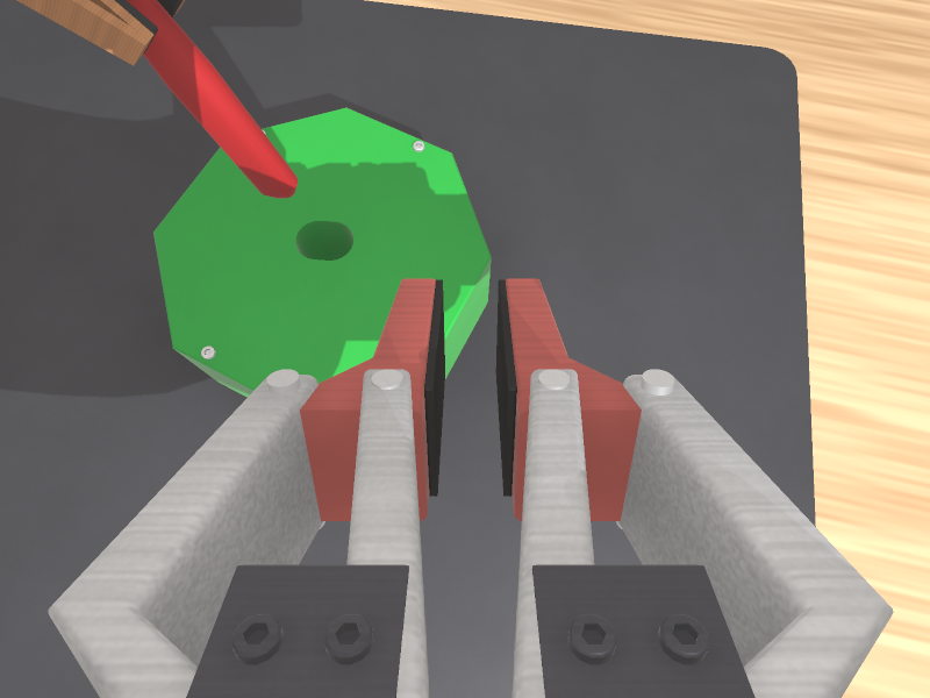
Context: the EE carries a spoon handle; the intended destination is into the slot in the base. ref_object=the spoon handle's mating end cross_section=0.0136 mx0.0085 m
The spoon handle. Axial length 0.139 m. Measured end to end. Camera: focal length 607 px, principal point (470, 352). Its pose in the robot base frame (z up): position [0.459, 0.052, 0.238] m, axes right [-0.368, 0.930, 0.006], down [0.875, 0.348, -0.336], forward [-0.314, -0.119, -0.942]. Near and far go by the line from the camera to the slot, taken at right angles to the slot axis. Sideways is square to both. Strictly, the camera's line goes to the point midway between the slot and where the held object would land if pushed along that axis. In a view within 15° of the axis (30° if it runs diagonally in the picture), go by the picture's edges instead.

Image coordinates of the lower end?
(284, 191)

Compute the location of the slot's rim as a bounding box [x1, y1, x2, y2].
[295, 220, 353, 260]

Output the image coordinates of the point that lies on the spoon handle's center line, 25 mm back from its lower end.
(241, 139)

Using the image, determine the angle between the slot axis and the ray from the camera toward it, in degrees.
32.5

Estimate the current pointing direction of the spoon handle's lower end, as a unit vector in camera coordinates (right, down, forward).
[0.20, 0.35, 0.92]

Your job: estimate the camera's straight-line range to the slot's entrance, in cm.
23.3 cm

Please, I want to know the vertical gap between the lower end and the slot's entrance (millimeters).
29.7

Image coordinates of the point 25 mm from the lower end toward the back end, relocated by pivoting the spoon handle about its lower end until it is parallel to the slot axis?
(258, 139)

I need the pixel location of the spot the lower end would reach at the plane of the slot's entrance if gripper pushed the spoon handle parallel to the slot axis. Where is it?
(306, 238)

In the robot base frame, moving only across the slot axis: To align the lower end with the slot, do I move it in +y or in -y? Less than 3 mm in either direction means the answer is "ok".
+y

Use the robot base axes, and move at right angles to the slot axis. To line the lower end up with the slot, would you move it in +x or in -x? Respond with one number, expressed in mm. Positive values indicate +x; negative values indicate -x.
-1.8

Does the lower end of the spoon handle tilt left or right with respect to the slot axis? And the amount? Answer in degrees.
10.0 degrees right

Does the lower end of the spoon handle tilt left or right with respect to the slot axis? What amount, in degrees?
10.0 degrees right

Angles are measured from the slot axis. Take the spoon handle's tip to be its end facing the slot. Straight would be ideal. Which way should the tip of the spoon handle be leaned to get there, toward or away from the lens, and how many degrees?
Away from the lens, 6.1°

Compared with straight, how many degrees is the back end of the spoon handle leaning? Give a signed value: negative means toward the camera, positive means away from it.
+6.1°

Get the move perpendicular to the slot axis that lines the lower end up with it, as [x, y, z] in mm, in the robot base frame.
[-1.8, 6.4, 0.0]

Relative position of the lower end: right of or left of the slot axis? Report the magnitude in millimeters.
5.6 mm left

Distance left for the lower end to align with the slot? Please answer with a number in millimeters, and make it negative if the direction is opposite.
-5.6

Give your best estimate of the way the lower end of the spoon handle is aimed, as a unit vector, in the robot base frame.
[-0.06, 0.19, -0.98]

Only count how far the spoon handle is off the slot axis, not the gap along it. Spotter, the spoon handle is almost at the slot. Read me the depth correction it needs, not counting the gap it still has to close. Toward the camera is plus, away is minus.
+3.5 mm

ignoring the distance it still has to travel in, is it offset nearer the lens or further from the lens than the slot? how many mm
further from the lens, 3.5 mm

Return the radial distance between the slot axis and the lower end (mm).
6.6
